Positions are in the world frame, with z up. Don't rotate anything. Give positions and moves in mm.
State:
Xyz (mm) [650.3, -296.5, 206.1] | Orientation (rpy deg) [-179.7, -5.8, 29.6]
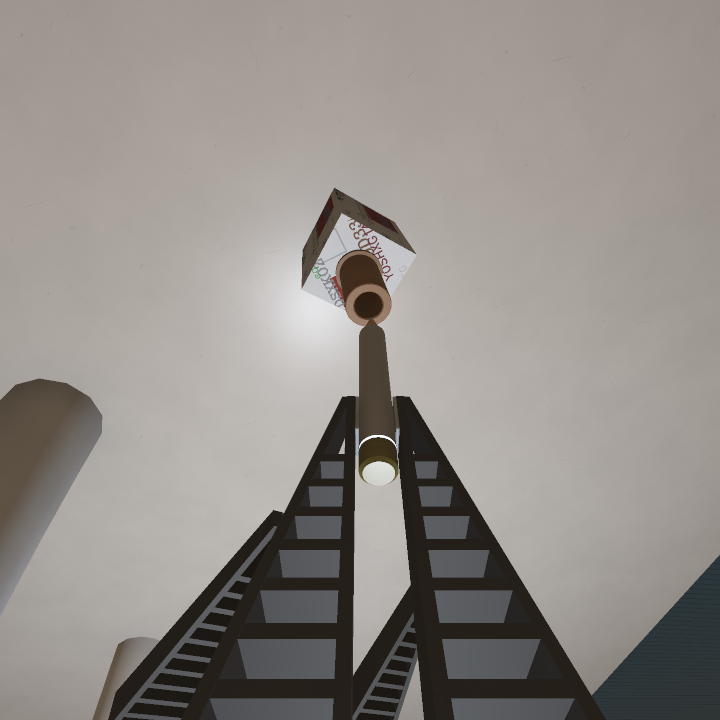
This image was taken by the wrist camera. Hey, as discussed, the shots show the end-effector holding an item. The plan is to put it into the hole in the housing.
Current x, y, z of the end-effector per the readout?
[650.3, -296.5, 206.1]
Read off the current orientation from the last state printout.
[-179.7, -5.8, 29.6]
